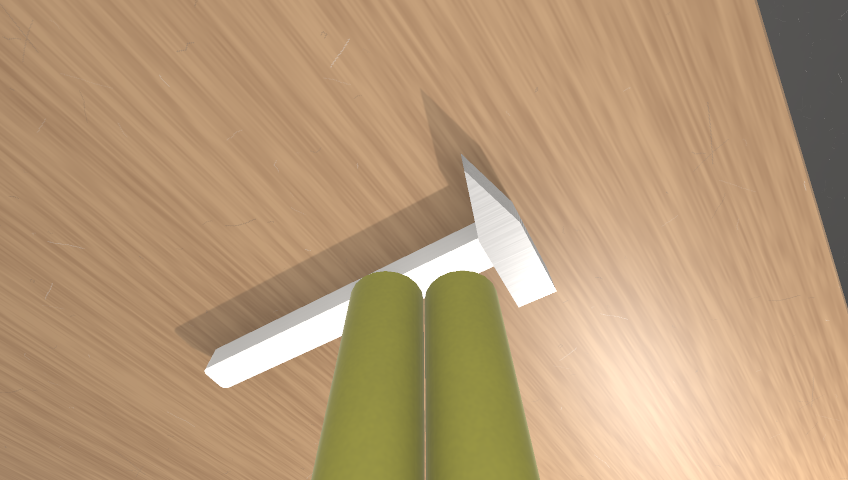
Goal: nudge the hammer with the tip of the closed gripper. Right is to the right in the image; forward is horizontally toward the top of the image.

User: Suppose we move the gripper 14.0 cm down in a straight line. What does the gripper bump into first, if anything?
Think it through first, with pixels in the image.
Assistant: Path of the gripper's tip: (424, 306) to (422, 110)
Height above the table: 17.2 cm to 3.2 cm
Nothing is in the way.
Answer: Nothing
